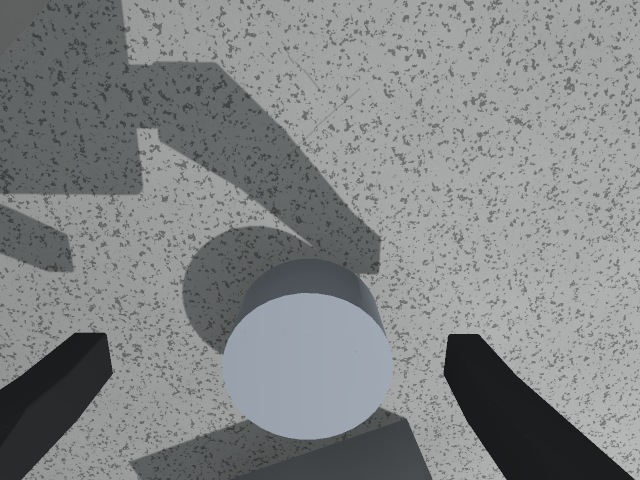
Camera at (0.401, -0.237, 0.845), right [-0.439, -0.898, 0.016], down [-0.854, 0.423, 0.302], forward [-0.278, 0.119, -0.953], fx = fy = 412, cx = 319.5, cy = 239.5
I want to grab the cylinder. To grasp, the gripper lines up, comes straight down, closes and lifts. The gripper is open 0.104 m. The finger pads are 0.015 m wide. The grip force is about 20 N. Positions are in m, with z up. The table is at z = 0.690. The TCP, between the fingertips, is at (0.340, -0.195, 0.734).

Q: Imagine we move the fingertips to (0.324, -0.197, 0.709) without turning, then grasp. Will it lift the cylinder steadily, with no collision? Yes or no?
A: Yes

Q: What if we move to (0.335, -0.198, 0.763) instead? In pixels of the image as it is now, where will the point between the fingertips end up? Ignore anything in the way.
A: (290, 435)

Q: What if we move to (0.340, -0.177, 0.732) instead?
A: (230, 374)

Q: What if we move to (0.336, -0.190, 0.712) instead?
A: (277, 334)
